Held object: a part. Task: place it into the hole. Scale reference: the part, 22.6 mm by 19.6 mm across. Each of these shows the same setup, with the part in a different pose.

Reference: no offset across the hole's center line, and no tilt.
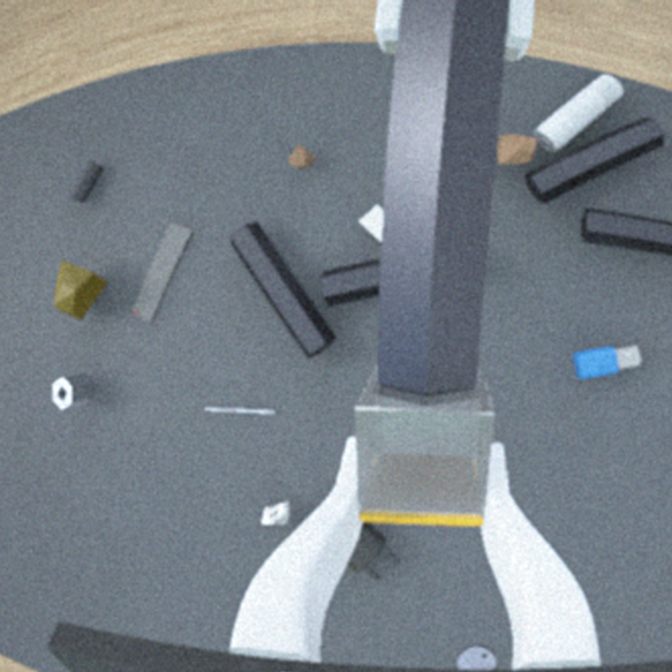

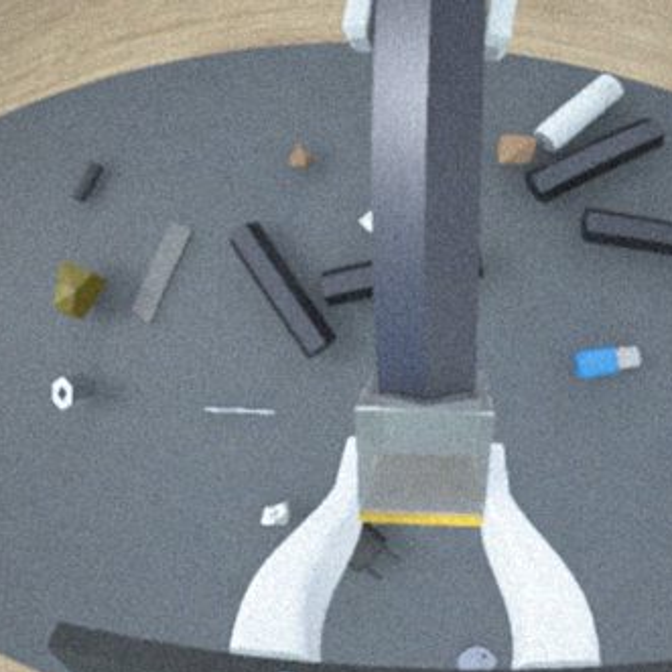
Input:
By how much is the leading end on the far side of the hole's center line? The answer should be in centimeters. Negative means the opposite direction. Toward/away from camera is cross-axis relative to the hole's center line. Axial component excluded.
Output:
-0.01
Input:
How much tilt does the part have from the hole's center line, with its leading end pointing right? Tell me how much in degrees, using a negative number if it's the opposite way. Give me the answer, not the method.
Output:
3

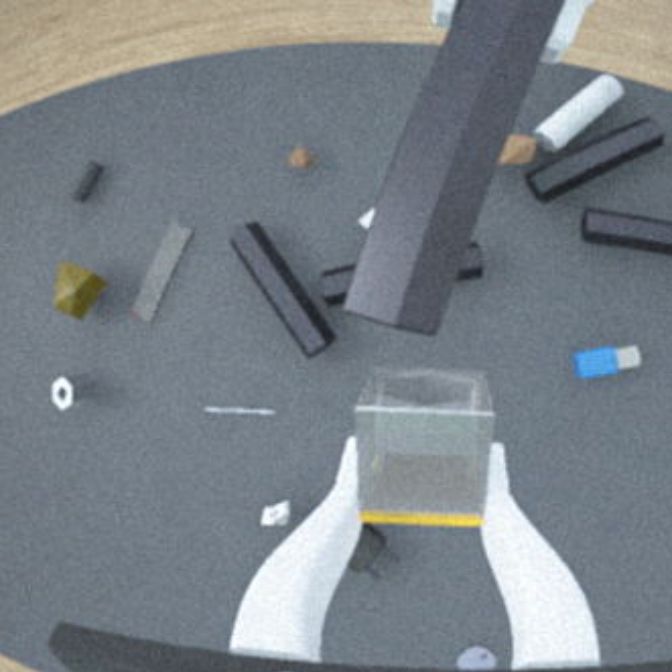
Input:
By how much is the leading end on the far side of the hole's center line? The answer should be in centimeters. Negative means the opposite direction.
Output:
0.38
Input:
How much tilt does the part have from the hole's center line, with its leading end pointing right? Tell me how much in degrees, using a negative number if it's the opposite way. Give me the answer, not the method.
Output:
-15
